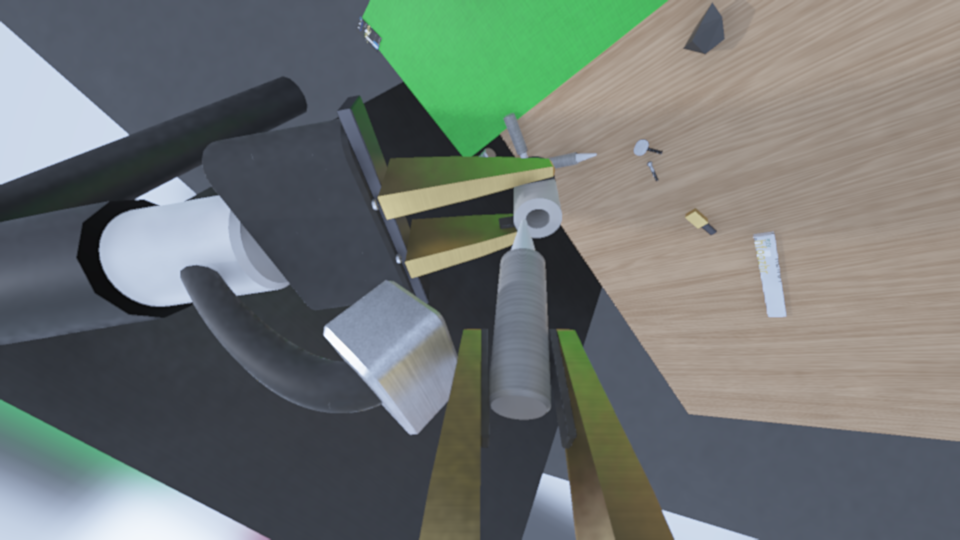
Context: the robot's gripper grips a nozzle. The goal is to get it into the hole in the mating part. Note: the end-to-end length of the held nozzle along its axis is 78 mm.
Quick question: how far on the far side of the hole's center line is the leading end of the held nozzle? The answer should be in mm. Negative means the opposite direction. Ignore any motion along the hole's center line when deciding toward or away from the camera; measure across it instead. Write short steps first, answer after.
Tip at (523, 221), hole at (537, 219)
Gap along the axis ≈ 15.5 mm
Pushed straight in, it lands at (523, 201)
Its miss has a component of 19.4 px nearer to the camera
Scale that way ≈ 1.83 px/mm
Offset = 19.4 / 1.83 = 10.6 mm
Final answer: -10.6
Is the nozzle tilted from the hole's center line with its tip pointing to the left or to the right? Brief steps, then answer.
Tip at (523, 221)
50 mm back along its center line: (521, 318)
If it were straight, that would be at (528, 318)
The difference has a component of 6.8 px to the left
At about 3.3 px/mm, that's 6.8 / 3.3 = 2.1 mm
Its rear end leans asin(2.1 / 50) = 2° that way, so its tip points to the right
Final answer: Right
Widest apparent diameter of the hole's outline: 25 px
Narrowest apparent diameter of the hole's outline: 20 px
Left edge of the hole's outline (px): (525, 220)
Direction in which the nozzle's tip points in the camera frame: [0.11, -0.70, 0.71]
